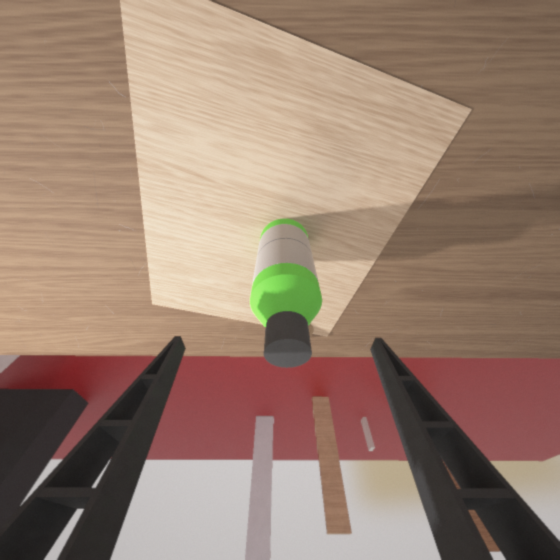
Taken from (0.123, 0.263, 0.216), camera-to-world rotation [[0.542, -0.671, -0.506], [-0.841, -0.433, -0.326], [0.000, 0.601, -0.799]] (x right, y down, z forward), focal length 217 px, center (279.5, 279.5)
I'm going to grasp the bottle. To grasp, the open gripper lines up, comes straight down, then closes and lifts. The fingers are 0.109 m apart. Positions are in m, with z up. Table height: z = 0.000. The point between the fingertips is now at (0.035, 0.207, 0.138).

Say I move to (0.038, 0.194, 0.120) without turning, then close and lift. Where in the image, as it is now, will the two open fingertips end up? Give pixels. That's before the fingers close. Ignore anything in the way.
(214, 324) and (380, 326)

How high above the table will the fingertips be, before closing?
0.120 m

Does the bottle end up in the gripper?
Yes.

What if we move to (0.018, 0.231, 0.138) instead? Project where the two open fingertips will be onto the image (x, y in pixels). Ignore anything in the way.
(132, 343) and (320, 344)

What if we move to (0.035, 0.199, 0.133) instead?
(198, 340) and (378, 341)

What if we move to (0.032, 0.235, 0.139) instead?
(129, 329) and (331, 331)

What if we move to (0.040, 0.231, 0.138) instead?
(142, 322) and (348, 324)

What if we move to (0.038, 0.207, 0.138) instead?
(185, 339) and (376, 341)

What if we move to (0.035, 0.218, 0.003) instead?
(218, 232) and (321, 233)
